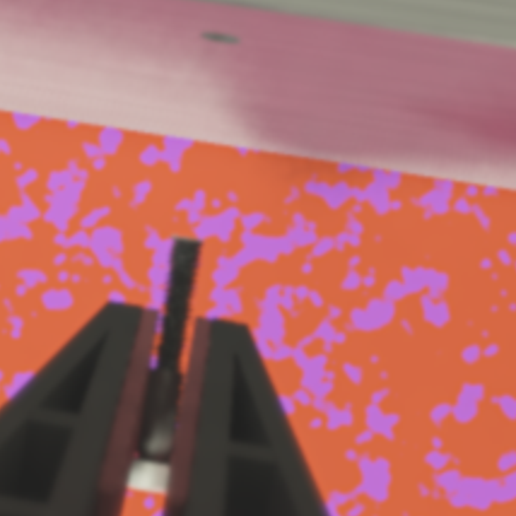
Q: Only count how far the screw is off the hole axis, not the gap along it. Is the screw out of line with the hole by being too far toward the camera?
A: No
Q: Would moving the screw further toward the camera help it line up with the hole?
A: Yes
